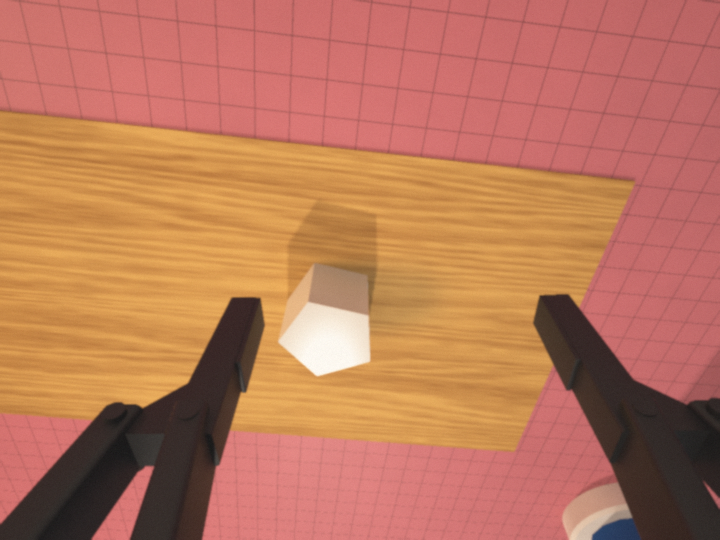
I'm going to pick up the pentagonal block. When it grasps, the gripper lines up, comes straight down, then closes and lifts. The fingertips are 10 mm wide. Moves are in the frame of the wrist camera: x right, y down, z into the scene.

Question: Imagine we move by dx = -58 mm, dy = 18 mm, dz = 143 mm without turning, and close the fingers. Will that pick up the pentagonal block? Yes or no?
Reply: No
